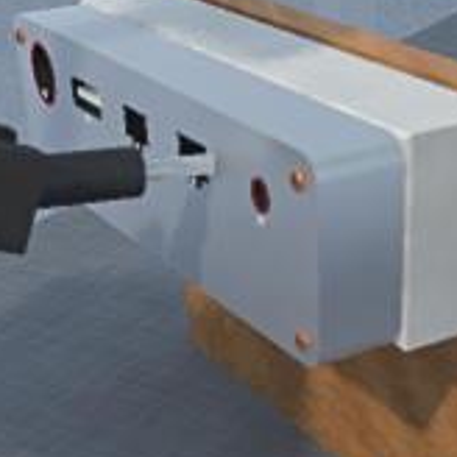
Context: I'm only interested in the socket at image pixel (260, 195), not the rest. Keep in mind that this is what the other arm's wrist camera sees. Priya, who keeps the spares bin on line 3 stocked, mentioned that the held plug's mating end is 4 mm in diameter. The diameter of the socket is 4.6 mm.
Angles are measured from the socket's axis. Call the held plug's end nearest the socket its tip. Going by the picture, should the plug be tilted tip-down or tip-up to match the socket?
tip-up
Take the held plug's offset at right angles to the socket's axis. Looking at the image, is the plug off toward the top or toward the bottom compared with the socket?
It's off toward the top of the image.
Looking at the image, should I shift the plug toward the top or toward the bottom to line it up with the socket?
Shift it toward the bottom of the image.
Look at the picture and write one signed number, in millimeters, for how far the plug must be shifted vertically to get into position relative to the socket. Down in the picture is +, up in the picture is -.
+8.1 mm
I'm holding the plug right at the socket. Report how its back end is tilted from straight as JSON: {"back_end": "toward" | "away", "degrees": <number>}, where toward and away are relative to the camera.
{"back_end": "toward", "degrees": 3.7}
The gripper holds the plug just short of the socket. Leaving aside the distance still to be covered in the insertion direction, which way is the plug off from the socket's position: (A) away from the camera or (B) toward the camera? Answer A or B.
A
